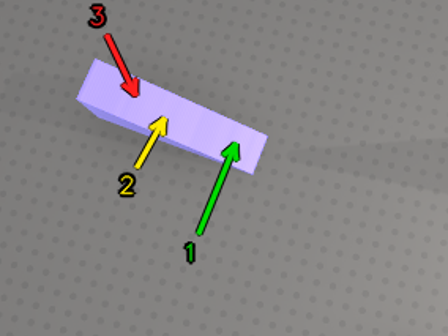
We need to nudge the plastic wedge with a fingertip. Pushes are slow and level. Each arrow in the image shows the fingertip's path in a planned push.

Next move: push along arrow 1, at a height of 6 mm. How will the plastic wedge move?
It slides, and turns counterclockwise by about 20° (seen from above).
